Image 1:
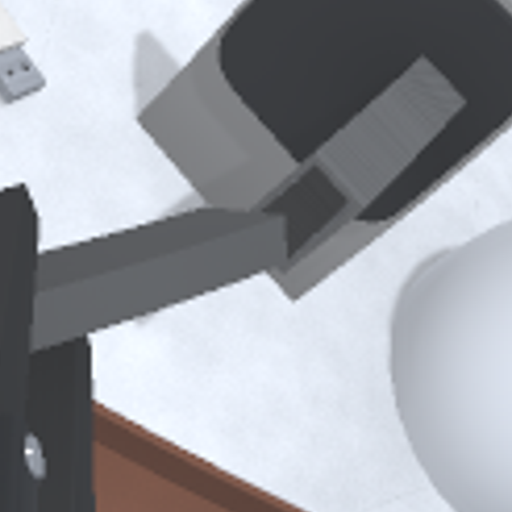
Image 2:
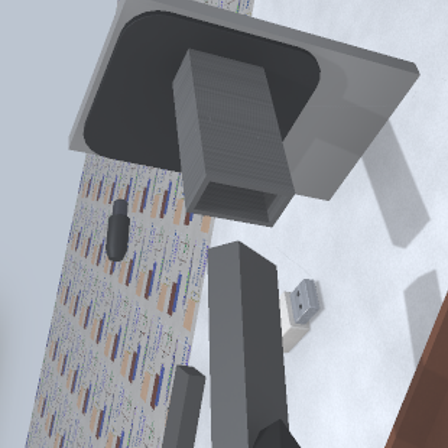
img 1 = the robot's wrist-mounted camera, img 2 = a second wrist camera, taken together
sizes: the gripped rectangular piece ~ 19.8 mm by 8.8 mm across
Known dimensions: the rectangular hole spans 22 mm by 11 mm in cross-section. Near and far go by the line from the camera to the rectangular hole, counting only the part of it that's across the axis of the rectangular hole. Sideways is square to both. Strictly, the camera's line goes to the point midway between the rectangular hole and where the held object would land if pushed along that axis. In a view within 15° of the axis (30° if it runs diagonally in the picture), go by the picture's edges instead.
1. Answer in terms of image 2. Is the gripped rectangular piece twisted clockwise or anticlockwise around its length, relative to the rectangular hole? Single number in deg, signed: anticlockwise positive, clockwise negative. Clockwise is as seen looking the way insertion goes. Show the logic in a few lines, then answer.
Across its tip, its midline runs from (227, 261) to (258, 253)
Matched to the rectangular hole, that would run from (235, 263) to (250, 251)
So it's rolled about 36° clockwise
Final answer: -36

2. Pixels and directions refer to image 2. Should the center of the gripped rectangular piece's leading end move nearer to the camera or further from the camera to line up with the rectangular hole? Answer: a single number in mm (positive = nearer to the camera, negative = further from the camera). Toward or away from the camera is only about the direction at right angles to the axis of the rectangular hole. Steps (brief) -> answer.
Image 2: tip at (242, 257), rectangular hole at (240, 202)
Image 1: tip at (244, 234), rectangular hole at (298, 215)
Let g be the gap along the axis, d the offset away from image 2's camera, and s the offset to the right in image 2
s ≈ -1.8 mm
In image 2 it looks 13.4 mm out along the axis: 0.76 g + 0.64 d = 13.4
In image 1 it looks -4.0 mm across the axis (down is positive): -0.88 d + 0.47 s = -4.0
Solving: g = 14.6 mm, d = 3.6 mm
Final answer: +3.6

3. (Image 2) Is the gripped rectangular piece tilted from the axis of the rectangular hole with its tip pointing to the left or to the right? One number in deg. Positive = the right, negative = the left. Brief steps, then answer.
Tip at (242, 257)
30 mm back along its center line: (249, 382)
If it were straight, that would be at (261, 368)
The difference has a component of 15.0 px to the left
At about 4.48 px/mm, that's 15.0 / 4.48 = 3.3 mm
Its back end leans asin(3.3 / 30) = 6° that way, so its tip points to the right
Final answer: +6

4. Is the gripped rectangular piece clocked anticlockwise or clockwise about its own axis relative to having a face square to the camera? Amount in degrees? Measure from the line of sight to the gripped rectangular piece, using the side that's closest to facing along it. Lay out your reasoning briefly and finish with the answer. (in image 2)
Across its tip, its midline runs from (227, 261) to (258, 253)
Square to the camera, that would run from (225, 258) to (260, 256)
So it's rolled about 28° anticlockwise
Final answer: 28° anticlockwise

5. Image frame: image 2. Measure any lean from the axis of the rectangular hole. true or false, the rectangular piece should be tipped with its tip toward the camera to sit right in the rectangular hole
false

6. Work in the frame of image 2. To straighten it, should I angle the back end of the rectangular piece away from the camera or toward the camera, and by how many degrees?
Toward the camera, 14 degrees
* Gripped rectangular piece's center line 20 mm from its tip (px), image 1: (162, 261)
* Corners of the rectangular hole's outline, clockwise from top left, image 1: (246, 223), (315, 163), (353, 206), (282, 264)
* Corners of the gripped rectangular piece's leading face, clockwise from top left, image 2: (207, 248), (238, 240), (276, 265), (246, 273)
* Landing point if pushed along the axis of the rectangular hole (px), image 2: (235, 212)
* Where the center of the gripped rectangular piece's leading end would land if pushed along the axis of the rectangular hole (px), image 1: (283, 200)
